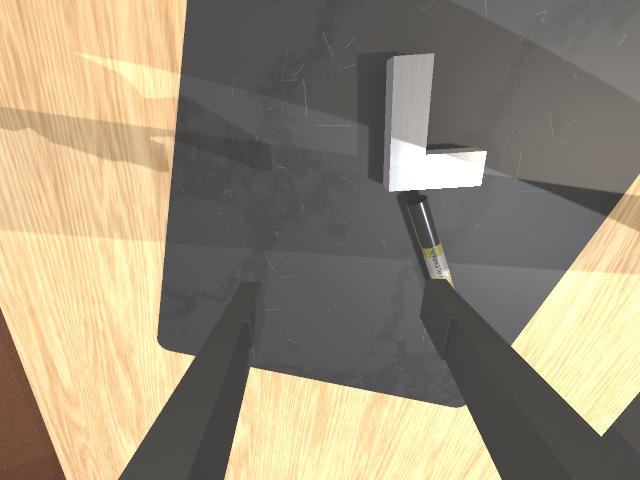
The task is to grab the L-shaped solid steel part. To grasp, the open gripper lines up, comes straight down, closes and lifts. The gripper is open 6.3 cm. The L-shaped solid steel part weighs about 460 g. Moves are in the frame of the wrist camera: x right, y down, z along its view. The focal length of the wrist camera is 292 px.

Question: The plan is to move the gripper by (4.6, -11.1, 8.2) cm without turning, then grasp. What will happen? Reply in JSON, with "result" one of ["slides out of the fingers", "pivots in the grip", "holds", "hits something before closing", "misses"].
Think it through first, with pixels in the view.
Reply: Open fingertips: (355, 113) and (447, 112)
Their height above the table: 0.8 cm
Way in: clear.
The fingers overlap it by 1.2 cm from their tips.
Width at the pads: 2.5 cm
Once gripped, the pads press on it head-on.
Weight: about 460 g
Center of mass: (420, 141), 2.2 cm horizontally from the middle of where it's gripped
The pads can hold that.
Answer: {"result": "holds"}
